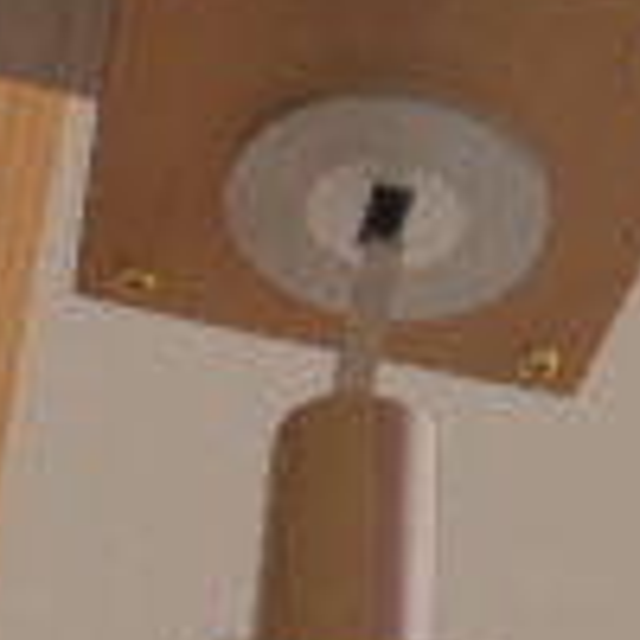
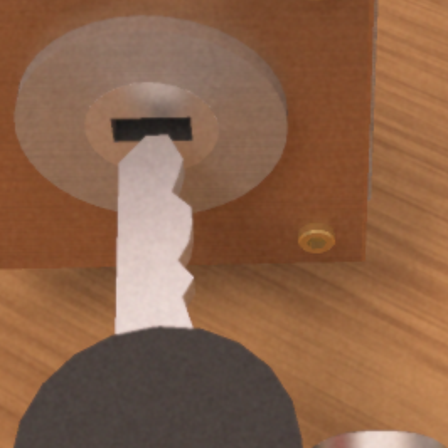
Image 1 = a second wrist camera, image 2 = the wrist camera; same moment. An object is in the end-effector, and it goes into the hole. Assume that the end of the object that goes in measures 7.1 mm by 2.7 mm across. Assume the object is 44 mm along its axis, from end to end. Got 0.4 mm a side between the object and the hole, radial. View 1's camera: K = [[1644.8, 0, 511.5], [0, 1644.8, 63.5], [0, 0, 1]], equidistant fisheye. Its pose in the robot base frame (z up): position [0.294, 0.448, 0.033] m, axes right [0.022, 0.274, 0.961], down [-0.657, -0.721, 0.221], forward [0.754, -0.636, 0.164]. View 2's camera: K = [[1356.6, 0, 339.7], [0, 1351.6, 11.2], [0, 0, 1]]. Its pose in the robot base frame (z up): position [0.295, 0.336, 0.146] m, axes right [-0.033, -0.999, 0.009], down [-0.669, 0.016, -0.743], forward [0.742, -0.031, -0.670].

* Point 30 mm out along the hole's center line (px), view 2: (126, 397)

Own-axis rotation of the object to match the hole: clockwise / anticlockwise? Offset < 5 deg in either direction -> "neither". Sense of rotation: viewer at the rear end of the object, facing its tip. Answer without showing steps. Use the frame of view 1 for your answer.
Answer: neither
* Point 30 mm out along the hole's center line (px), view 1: (353, 525)
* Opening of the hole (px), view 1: (384, 217)
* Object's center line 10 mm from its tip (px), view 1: (361, 341)

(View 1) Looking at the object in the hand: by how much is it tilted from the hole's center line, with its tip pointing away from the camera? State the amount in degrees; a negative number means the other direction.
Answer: -2.8

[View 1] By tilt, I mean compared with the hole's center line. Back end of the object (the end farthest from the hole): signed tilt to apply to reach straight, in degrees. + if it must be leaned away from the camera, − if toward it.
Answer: -2.8°
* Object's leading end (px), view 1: (383, 244)
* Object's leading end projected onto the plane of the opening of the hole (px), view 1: (385, 224)
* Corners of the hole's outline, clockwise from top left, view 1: (374, 181), (416, 190), (394, 252), (354, 243)
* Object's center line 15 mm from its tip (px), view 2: (158, 277)

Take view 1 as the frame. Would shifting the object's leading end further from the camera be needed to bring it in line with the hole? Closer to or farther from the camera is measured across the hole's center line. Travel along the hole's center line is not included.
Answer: No

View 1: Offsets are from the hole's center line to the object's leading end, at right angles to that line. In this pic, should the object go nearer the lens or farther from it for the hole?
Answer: Nearer
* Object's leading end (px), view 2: (157, 144)

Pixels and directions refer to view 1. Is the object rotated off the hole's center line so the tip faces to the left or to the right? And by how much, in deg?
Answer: 5.3 deg right

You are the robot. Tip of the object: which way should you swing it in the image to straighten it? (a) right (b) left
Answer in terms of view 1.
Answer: b
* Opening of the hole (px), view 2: (151, 129)
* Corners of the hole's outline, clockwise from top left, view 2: (110, 118), (190, 116), (192, 140), (113, 141)
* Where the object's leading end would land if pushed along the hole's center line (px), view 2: (159, 127)
